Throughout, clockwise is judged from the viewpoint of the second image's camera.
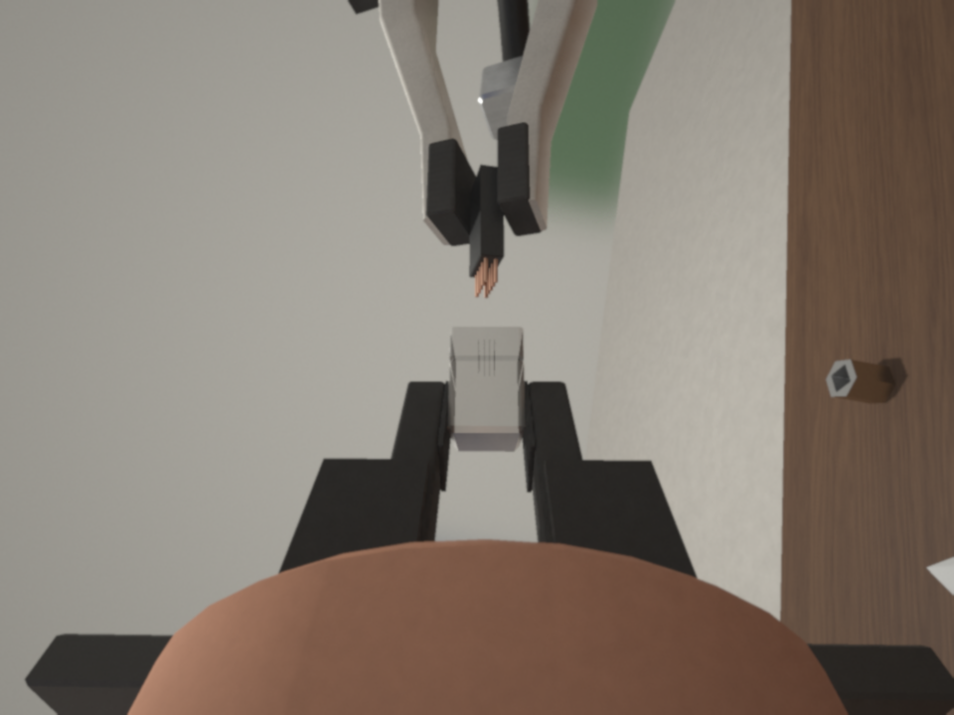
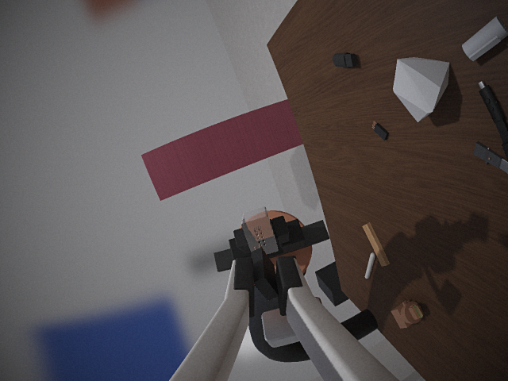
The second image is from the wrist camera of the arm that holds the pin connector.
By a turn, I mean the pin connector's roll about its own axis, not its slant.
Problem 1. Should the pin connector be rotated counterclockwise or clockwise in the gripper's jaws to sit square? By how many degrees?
Clockwise, 31 degrees
